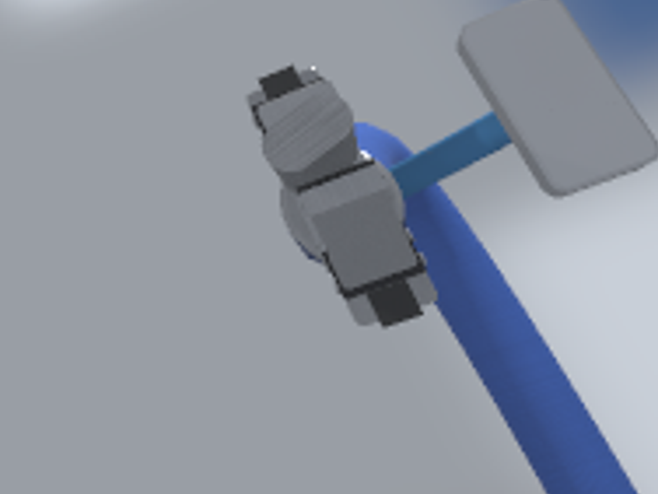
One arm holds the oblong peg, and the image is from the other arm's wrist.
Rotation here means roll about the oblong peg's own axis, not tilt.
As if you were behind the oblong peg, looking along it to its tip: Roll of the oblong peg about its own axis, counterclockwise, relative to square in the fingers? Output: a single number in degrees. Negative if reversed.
-15

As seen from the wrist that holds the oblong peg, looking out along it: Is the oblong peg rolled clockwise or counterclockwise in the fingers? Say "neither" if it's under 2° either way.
Clockwise

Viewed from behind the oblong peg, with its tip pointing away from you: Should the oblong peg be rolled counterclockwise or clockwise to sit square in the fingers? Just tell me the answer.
Counterclockwise

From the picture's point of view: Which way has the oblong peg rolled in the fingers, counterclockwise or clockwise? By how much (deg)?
15° counterclockwise
